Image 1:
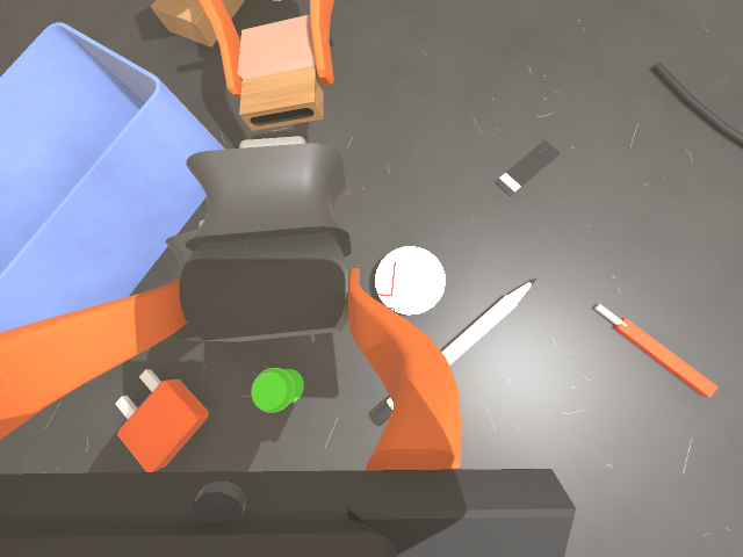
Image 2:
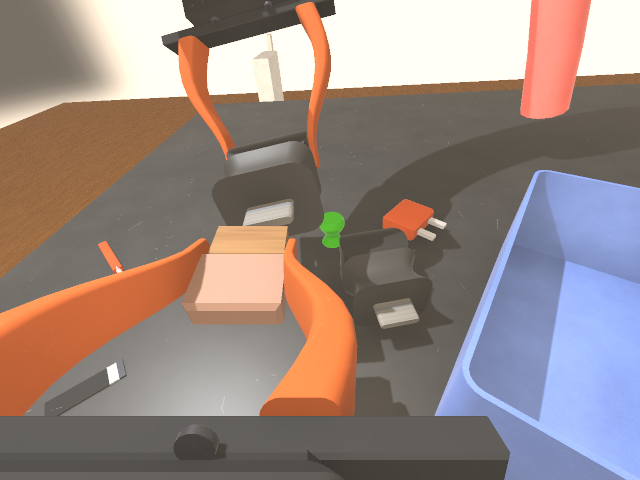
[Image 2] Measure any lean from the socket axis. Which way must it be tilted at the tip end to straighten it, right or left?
left
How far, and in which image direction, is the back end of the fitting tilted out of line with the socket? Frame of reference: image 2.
2° to the left
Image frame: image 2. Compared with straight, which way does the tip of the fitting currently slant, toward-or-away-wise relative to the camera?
Toward the camera
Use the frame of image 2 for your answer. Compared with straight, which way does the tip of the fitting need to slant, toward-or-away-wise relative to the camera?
Away from the camera
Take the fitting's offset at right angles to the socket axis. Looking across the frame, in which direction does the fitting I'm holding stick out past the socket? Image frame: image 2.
To the right.
